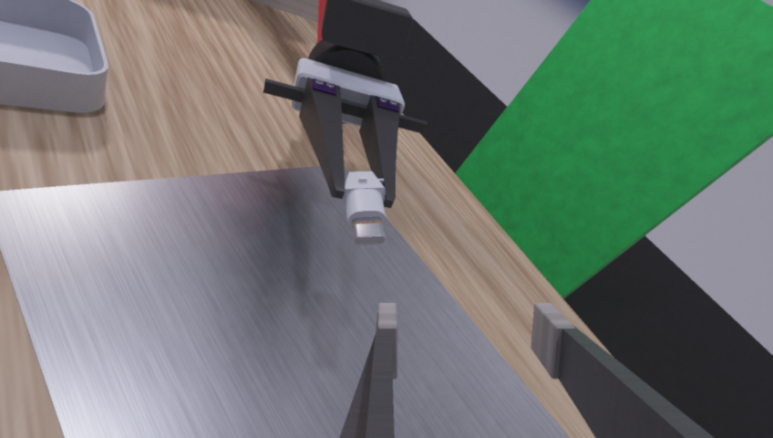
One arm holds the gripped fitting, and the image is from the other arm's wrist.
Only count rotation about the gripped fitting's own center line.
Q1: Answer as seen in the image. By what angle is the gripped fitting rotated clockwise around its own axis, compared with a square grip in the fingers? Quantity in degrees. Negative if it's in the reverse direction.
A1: -16
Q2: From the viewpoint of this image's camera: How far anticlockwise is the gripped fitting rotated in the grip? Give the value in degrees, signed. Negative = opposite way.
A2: 16
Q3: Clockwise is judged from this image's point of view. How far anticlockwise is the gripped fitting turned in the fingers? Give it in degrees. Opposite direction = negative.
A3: 16
